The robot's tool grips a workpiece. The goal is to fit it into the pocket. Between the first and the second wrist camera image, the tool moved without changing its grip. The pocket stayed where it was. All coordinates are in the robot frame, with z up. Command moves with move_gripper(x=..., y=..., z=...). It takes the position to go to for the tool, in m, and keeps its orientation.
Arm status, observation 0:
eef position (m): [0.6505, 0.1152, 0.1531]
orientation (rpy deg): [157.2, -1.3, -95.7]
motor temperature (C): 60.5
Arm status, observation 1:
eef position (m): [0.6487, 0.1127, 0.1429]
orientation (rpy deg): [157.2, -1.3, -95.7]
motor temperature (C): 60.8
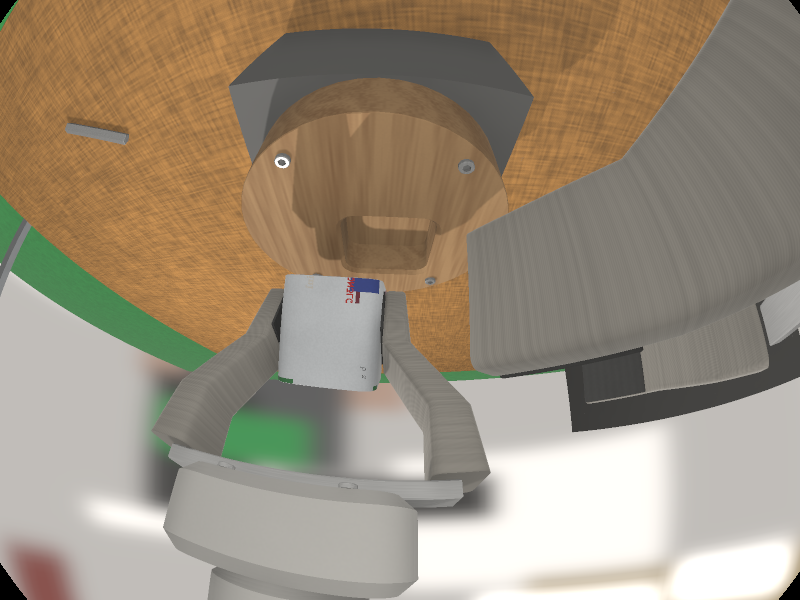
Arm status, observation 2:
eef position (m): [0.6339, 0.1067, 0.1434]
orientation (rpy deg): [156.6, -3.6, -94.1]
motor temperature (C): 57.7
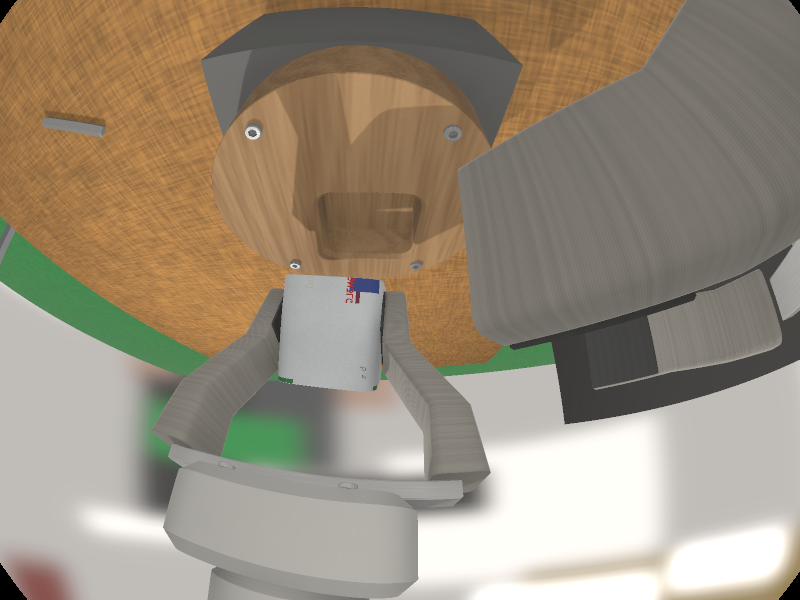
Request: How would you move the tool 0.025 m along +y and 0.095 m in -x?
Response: move_gripper(x=0.5389, y=0.1317, z=0.1434)
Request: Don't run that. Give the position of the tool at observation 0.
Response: [0.6505, 0.1152, 0.1531]
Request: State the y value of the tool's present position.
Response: 0.1067 m
